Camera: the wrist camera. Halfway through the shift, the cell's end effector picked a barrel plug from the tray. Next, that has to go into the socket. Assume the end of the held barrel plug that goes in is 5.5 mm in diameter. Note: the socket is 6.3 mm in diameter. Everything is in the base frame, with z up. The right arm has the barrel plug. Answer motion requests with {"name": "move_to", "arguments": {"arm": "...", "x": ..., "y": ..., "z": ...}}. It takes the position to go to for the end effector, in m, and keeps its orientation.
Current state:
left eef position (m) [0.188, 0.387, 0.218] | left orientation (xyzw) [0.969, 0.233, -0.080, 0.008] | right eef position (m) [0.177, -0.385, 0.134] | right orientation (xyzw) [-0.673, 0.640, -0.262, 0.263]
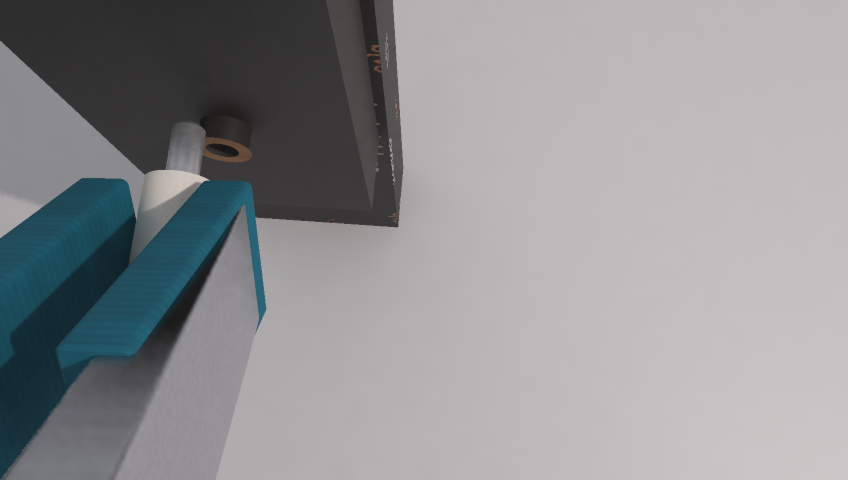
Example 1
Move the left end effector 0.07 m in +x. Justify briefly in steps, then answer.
Now at [0.188, 0.387, 0.218]
Move by [0.070, 0.000, 0.000]
x: 0.188 + 0.070 = 0.258
y: 0.387 + 0.000 = 0.387
z: 0.218 + 0.000 = 0.218
So: {"name": "move_to", "arguments": {"arm": "left", "x": 0.258, "y": 0.387, "z": 0.218}}

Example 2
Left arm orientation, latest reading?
[0.969, 0.233, -0.080, 0.008]
